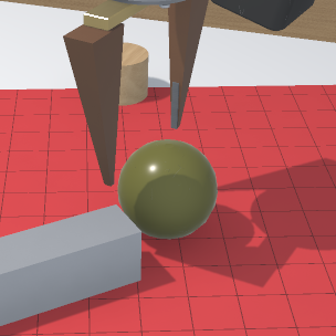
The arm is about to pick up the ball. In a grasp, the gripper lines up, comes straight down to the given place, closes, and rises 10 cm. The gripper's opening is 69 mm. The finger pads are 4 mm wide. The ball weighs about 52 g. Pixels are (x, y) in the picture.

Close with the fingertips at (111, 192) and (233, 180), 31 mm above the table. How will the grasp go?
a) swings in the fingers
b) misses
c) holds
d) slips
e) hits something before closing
c
